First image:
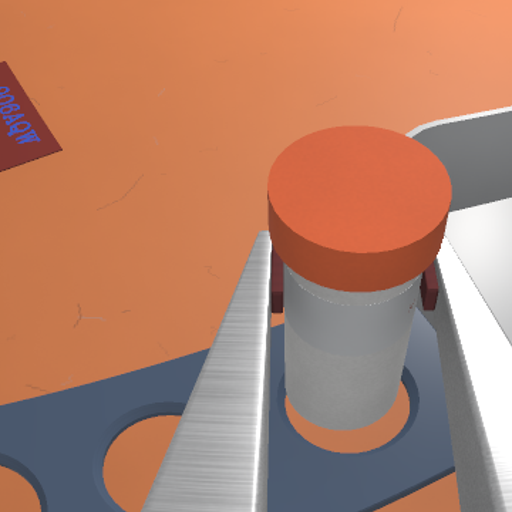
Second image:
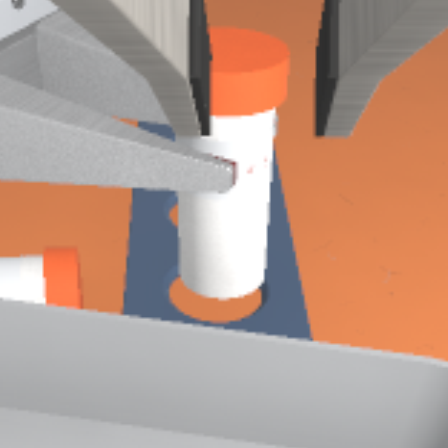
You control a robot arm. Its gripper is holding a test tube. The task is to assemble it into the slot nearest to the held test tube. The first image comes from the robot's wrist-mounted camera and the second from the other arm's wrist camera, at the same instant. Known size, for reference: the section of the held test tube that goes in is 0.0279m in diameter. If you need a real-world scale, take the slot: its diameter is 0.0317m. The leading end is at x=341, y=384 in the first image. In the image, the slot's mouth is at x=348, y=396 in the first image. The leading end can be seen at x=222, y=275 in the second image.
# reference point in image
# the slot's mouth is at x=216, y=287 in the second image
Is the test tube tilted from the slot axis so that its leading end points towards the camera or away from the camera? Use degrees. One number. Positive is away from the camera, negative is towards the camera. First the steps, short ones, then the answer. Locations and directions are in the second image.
If it were straight, the test tube would be seen about 54° from end-on
It's seen about 55° from end-on
Its top leans 55 - 54 = 1° away from the camera, so its leading end points towards the camera
=> -1

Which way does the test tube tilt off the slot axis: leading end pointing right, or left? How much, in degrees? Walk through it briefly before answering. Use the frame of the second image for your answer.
Leading end at x=222, y=275
50 mm back along its center line: x=224, y=127
If it were straight, that would be at x=232, y=129
The difference has a component of 8.1 px left
At about 3.55 px/mm, that's 8.1 / 3.55 = 2.3 mm
Its top leans asin(2.3 / 50) = 3° that way, so its leading end points right
=> 3° right

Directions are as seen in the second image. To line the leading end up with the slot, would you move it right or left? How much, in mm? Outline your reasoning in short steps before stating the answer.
Leading end at x=222, y=275, slot at x=216, y=287
Gap along the axis ≈ 4.1 mm
Pushed straight in, it lands at x=221, y=285
Its miss has a component of 5.5 px right
Scale that way ≈ 2.99 px/mm
Offset = 5.5 / 2.99 = 1.8 mm
=> 1.8 mm left
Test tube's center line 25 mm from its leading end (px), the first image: x=347, y=328
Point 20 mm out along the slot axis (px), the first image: x=353, y=351
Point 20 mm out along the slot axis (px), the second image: x=219, y=235
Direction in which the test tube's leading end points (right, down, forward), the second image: [-0.04, 0.71, 0.70]
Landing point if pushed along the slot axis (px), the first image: x=340, y=392

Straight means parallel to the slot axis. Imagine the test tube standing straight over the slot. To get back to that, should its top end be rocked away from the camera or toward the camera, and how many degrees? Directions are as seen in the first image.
Away from the camera, 3 degrees.

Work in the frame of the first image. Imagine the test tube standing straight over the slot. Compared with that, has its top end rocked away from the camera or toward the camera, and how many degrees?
Toward the camera, 3 degrees.
